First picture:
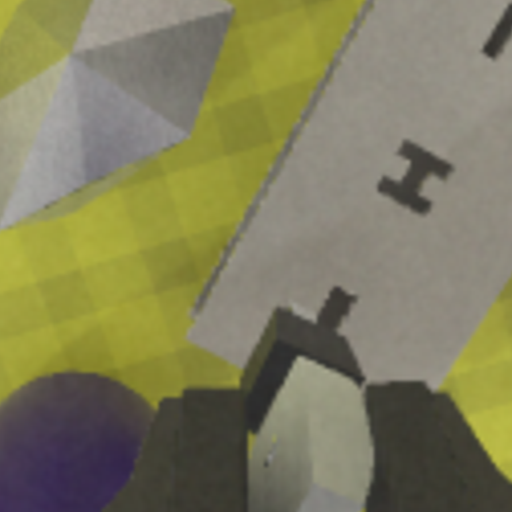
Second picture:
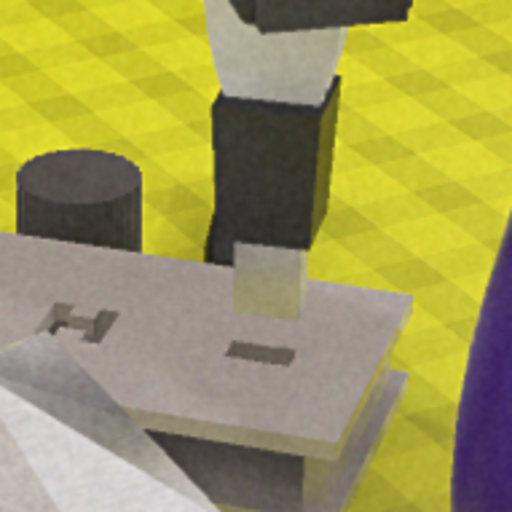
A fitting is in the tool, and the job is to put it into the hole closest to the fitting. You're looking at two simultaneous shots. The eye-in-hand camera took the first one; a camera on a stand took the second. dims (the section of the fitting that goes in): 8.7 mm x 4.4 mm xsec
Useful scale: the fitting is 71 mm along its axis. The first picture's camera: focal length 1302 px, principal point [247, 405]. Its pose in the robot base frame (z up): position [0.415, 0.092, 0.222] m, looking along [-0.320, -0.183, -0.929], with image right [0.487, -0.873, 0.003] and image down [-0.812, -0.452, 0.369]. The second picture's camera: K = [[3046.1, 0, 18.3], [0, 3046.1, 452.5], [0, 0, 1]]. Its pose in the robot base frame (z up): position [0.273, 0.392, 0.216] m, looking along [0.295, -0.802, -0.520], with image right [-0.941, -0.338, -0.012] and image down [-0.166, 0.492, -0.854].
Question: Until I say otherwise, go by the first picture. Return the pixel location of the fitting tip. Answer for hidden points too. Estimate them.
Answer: [290, 330]
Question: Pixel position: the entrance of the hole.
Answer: [332, 314]
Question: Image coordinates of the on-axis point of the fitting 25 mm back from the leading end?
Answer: [296, 386]
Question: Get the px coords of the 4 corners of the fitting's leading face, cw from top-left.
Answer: [290, 301], [314, 312], [291, 357], [267, 347]
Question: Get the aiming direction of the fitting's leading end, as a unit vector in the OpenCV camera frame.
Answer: [0.00, -0.37, 0.93]
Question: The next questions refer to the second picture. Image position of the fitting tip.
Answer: [269, 309]
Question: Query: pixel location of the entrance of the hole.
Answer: [260, 352]
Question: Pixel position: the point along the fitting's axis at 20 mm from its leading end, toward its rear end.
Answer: [274, 171]
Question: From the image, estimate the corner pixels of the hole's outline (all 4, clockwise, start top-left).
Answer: [233, 339], [297, 349], [288, 365], [223, 355]
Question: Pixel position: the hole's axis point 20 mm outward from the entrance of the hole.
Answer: [265, 219]
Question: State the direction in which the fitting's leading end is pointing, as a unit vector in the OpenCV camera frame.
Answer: [0.01, 0.85, 0.52]
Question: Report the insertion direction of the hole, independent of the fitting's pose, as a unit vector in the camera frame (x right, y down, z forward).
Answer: [0.01, 0.85, 0.52]
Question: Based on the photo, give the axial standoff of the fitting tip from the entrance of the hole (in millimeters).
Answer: 11
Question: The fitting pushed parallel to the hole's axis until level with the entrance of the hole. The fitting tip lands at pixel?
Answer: [266, 380]
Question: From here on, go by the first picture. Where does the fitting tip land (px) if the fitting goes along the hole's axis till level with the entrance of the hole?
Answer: [288, 309]
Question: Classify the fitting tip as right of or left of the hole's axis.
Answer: left
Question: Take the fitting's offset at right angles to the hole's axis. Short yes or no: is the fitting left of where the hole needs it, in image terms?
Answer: Yes
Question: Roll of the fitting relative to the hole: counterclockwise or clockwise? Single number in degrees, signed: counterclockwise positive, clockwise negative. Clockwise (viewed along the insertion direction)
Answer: 4
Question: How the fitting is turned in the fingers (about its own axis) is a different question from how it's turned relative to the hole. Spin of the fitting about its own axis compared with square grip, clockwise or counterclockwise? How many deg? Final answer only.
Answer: 27° clockwise
